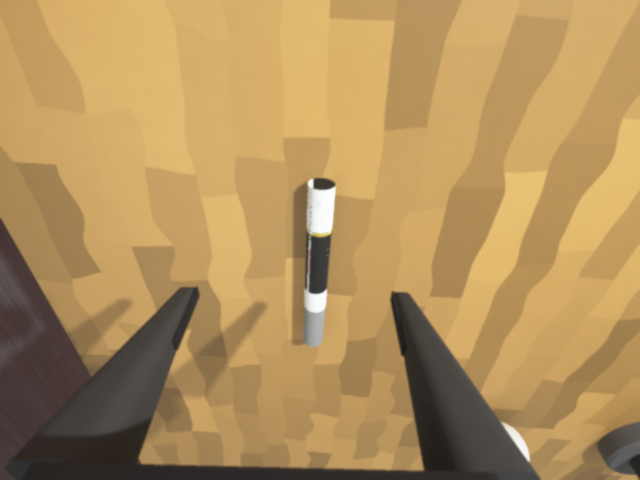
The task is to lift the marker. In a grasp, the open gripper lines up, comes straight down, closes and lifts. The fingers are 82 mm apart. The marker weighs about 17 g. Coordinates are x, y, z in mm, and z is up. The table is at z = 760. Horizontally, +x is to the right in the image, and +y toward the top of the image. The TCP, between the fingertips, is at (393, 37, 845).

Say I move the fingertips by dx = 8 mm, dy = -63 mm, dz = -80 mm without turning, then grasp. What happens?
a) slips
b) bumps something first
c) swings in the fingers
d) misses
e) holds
e

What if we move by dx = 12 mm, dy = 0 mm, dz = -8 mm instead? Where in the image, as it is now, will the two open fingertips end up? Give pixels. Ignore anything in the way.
(230, 278) and (415, 283)

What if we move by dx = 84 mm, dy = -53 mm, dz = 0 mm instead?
(383, 367) and (542, 371)
